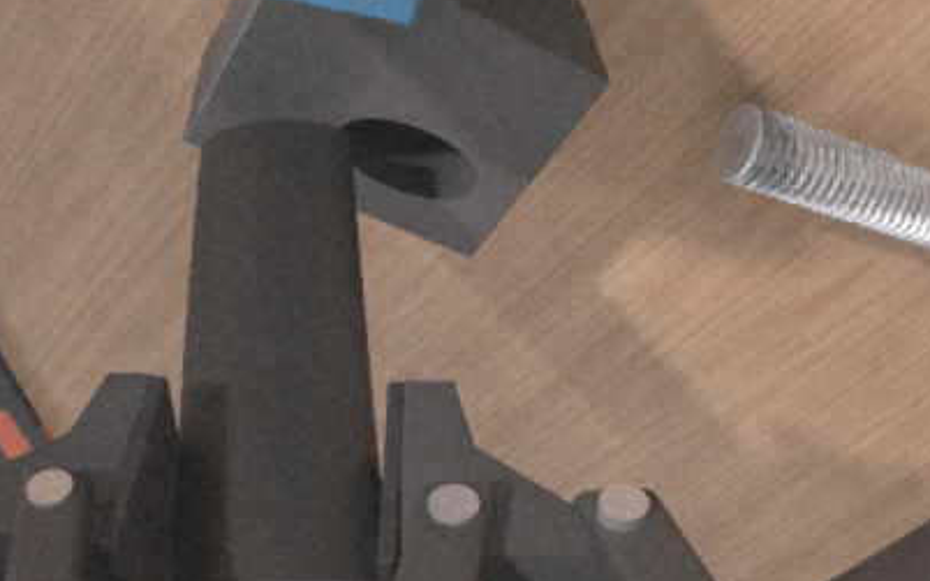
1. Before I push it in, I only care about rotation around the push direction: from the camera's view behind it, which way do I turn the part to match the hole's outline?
Clockwise
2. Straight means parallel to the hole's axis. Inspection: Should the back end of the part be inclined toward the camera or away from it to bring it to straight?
The back end should be inclined 2° toward the camera.
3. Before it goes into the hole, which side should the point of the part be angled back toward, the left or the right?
It should be angled back toward the right.
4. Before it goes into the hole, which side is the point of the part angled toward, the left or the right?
It's angled toward the left.
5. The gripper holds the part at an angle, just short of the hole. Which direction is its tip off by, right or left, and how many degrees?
Left, 3 degrees
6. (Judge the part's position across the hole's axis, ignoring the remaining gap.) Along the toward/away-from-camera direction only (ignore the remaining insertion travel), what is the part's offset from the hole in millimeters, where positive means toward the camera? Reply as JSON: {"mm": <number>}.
{"mm": 7.1}
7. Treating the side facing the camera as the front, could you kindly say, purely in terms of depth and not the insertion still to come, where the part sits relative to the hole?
In front of it
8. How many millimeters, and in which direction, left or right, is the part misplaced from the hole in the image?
20.7 mm, left
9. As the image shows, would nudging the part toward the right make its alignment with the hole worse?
No
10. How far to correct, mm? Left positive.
-20.7 mm
